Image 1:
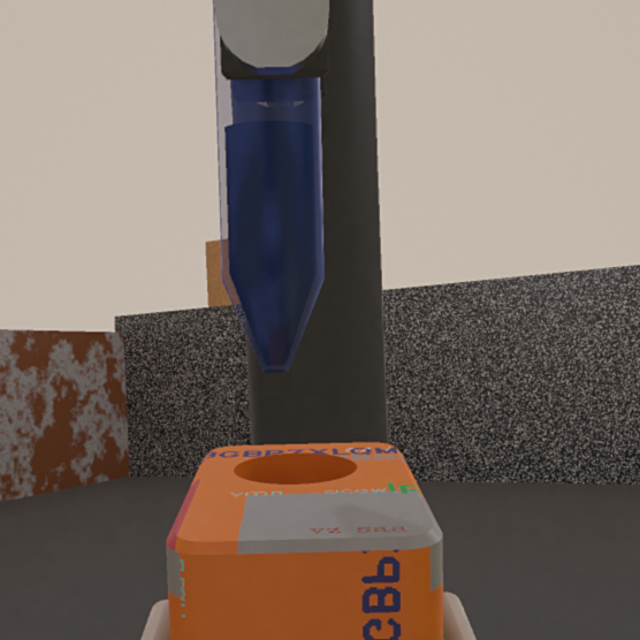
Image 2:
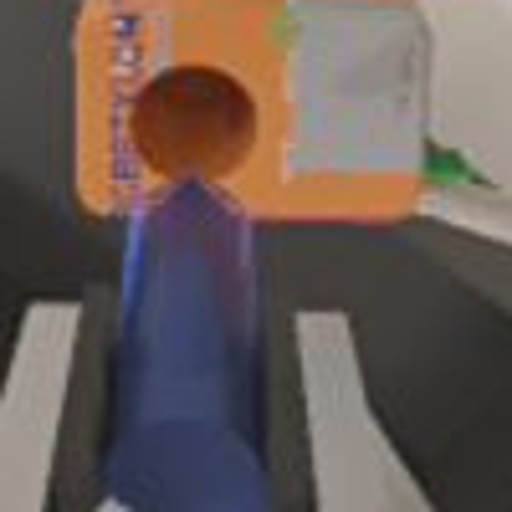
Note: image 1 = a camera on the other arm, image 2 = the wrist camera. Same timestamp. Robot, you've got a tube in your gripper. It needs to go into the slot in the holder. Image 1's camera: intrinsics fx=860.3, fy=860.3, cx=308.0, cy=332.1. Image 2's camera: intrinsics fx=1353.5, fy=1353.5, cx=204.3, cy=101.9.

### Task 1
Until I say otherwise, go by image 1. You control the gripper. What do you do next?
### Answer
Move the tube 2.0 mm right. Then guide it straight in.
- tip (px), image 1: (275, 371)
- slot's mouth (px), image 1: (295, 467)
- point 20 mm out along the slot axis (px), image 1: (291, 292)
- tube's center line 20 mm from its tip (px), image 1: (270, 192)
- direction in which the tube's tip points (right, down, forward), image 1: [0.02, 1.00, 0.10]
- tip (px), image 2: (191, 186)
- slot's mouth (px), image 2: (193, 125)
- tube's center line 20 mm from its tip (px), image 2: (188, 286)
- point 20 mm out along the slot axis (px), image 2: (190, 208)
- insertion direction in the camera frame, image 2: [0.00, -0.37, 0.93]
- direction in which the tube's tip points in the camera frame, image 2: [0.00, -0.37, 0.93]
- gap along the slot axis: 11.2 mm
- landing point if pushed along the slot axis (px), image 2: (193, 142)
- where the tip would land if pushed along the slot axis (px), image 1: (278, 468)
